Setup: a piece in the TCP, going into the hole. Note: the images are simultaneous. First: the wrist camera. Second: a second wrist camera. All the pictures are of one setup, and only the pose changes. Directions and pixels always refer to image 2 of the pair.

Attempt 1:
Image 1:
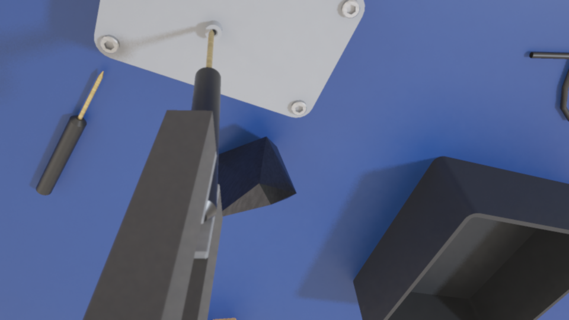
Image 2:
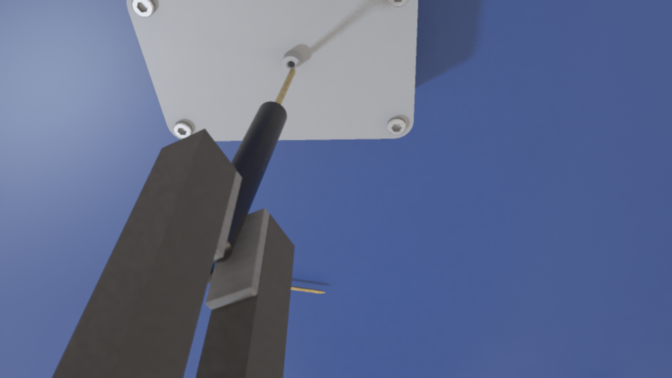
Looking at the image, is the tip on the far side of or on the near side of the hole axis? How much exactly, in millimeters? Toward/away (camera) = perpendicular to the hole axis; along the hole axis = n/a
0.5 mm to the far side
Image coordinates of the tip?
(294, 68)
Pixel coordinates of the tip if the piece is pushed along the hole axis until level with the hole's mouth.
(294, 67)
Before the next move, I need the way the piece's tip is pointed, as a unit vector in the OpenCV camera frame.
[0.12, -0.59, 0.80]

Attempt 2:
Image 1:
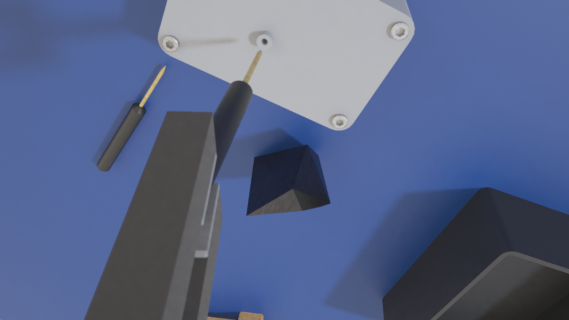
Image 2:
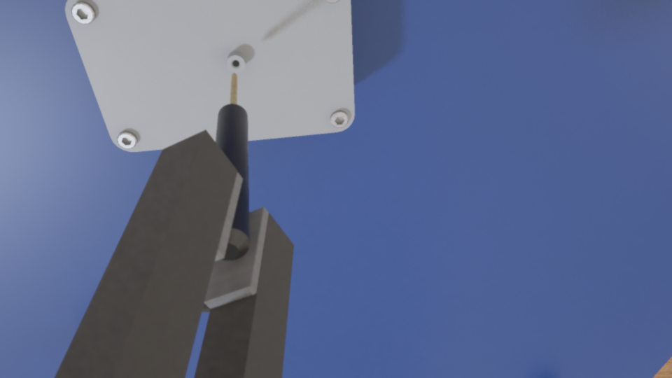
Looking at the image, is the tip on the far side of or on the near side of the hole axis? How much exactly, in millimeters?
0.0 mm
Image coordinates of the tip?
(234, 72)
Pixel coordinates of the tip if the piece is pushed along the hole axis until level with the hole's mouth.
(235, 64)
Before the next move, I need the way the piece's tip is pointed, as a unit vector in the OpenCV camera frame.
[-0.15, -0.56, 0.81]

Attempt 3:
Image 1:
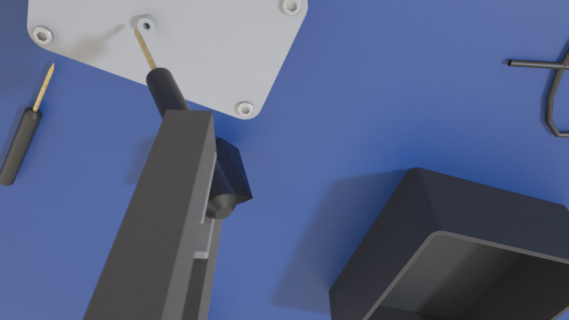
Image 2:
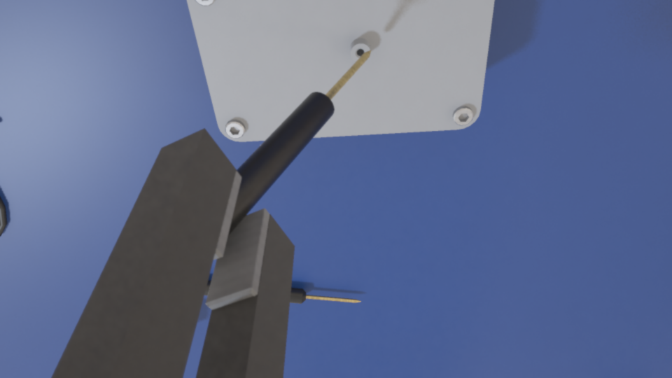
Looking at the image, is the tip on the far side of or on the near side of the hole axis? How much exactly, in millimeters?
1.1 mm to the near side
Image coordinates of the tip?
(370, 50)
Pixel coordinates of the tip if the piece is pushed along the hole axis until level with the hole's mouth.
(370, 48)
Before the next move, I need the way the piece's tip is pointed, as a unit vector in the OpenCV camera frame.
[0.45, -0.62, 0.64]
